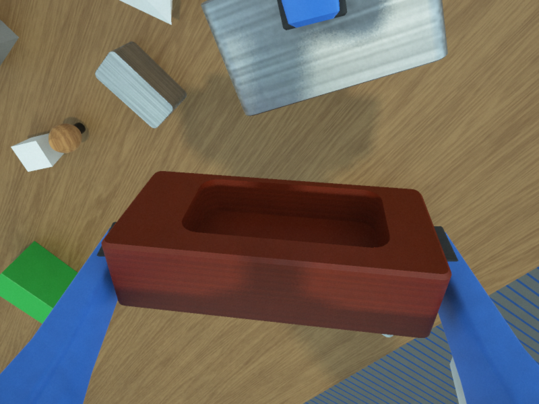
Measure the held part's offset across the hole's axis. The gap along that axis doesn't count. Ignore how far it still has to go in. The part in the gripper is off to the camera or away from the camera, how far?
Away from the camera, 18.3 mm.
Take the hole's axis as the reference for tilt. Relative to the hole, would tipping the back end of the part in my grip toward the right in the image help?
Yes
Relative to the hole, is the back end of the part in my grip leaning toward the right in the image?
No
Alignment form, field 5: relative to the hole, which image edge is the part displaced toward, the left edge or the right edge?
Right edge
